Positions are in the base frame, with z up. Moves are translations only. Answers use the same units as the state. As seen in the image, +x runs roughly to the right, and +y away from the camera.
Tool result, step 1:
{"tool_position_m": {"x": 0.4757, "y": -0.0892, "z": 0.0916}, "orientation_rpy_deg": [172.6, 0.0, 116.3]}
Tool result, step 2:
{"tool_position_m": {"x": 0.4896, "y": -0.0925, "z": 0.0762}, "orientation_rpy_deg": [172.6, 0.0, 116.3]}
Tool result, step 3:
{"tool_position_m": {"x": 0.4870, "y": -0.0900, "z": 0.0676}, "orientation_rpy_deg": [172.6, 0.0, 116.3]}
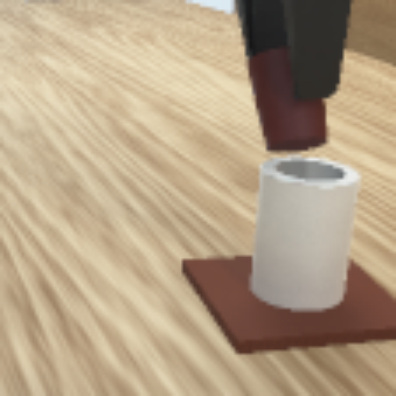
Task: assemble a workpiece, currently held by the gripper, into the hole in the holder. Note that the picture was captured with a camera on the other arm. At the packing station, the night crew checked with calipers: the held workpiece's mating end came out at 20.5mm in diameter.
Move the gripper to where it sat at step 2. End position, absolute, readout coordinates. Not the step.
{"x": 0.4896, "y": -0.0925, "z": 0.0762}
